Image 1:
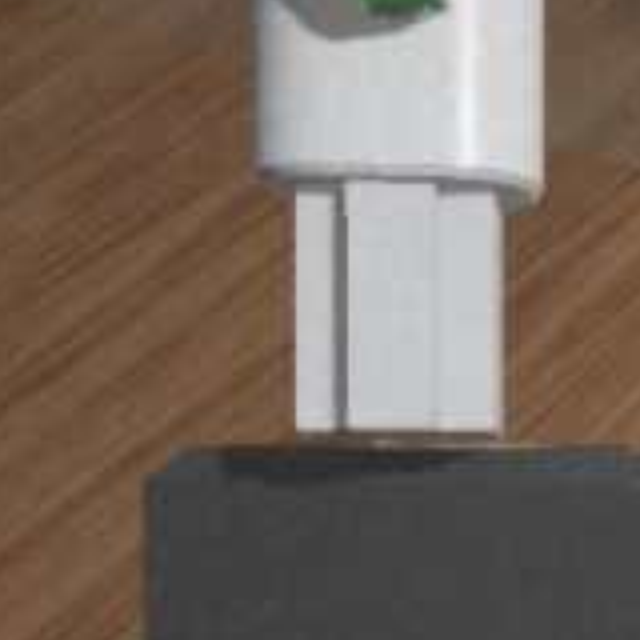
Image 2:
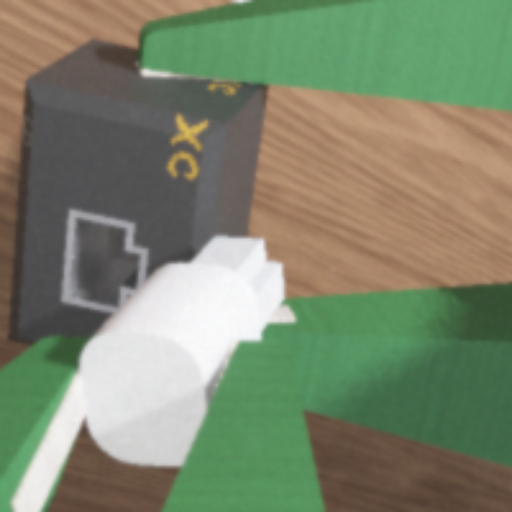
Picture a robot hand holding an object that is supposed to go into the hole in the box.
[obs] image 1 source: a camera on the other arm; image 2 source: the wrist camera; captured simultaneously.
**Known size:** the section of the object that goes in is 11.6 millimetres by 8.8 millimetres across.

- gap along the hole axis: 0.11 cm
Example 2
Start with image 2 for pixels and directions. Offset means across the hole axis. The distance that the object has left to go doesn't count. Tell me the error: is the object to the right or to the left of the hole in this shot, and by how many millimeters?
To the right, 20.2 millimeters
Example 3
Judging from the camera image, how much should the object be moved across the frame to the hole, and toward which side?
20.2 mm toward the left
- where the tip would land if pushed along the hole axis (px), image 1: (402, 452)
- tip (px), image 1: (402, 434)
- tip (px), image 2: (243, 277)
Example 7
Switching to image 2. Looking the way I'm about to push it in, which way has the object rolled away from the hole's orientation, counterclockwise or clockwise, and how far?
Counterclockwise, 12°.
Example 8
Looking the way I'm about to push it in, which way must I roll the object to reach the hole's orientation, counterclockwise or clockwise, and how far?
Clockwise, 12°.
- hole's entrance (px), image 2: (97, 263)
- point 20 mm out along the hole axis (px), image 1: (450, 167)
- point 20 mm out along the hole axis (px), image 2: (39, 325)
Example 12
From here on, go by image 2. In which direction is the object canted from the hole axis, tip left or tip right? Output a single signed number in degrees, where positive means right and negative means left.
4
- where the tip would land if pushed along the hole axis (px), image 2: (245, 274)
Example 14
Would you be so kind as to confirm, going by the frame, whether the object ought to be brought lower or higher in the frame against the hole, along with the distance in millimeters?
Higher, 1.1 mm
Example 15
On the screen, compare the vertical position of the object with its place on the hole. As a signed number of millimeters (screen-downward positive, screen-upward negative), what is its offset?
+1.1 mm
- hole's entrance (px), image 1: (451, 445)
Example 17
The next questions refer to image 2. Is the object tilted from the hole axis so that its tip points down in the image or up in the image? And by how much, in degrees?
0°
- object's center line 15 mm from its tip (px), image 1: (401, 194)
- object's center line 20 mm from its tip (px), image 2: (190, 343)
